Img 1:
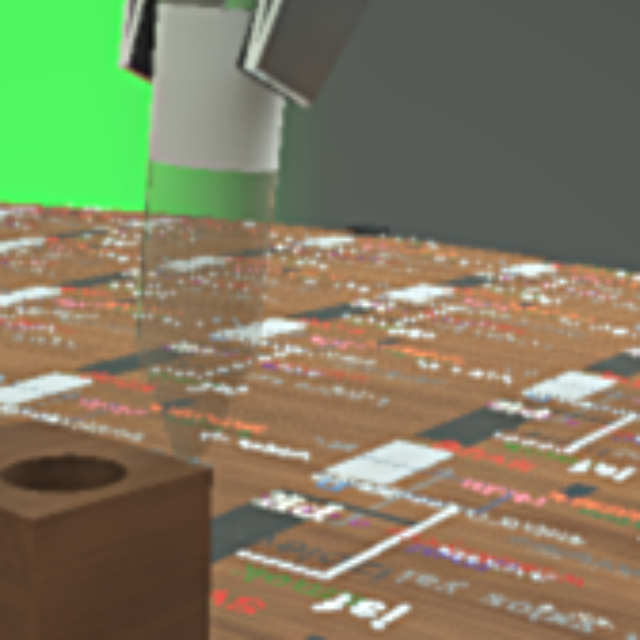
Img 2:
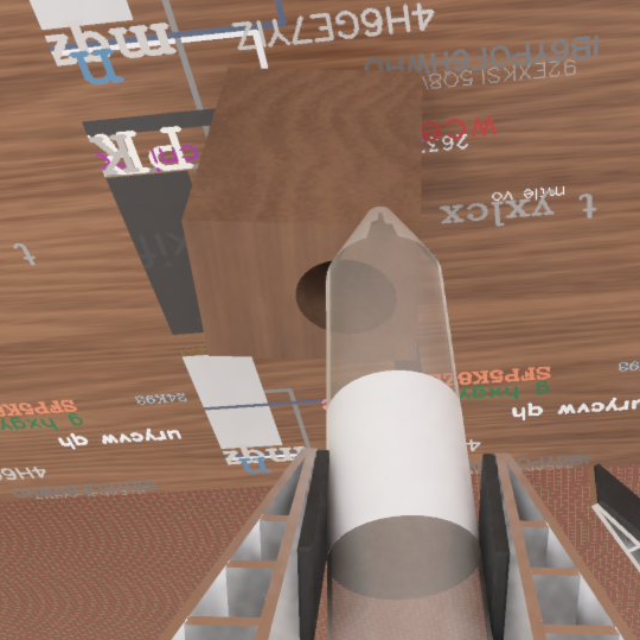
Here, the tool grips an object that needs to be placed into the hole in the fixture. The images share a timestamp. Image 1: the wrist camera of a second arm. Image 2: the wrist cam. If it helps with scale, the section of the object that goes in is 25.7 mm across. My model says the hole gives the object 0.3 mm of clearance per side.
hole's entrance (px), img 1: (64, 472)
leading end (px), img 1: (188, 454)
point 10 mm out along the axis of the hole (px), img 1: (62, 425)
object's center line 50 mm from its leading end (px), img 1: (207, 221)
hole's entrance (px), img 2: (346, 298)
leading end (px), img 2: (380, 217)
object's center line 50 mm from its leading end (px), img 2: (390, 369)
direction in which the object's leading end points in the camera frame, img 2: [-0.07, -0.70, 0.71]
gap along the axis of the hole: 0.4 mm
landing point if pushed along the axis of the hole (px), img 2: (380, 216)
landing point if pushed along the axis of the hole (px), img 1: (188, 456)

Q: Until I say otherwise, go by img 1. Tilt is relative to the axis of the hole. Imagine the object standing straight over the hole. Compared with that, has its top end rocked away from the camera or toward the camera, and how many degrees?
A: Toward the camera, 3 degrees.

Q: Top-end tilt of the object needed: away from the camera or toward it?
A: The top end needs tilting 3° away from the camera.

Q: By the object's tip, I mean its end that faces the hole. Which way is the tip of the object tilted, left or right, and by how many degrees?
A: Left, 4 degrees

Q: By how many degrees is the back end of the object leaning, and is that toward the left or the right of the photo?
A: 4°, toward the right.

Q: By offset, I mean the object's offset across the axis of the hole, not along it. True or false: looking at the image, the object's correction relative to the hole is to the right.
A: False

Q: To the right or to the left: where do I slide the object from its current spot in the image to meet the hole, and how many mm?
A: To the left, 26.0 mm

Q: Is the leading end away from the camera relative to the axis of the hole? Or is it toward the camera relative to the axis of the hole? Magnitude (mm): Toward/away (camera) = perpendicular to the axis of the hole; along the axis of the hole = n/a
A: away, 11.6 mm

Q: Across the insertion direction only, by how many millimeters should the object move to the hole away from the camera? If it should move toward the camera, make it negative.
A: -11.6 mm
